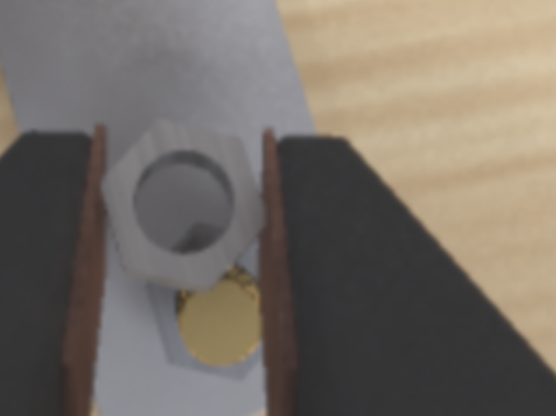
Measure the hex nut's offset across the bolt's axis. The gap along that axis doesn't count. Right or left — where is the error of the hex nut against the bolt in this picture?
Left

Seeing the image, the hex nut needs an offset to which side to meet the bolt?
The right

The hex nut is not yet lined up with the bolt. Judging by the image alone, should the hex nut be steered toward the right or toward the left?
Toward the right

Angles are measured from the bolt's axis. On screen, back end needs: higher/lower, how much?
Lower, 16°

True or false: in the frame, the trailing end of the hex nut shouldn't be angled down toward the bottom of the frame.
False

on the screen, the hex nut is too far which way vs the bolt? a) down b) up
b
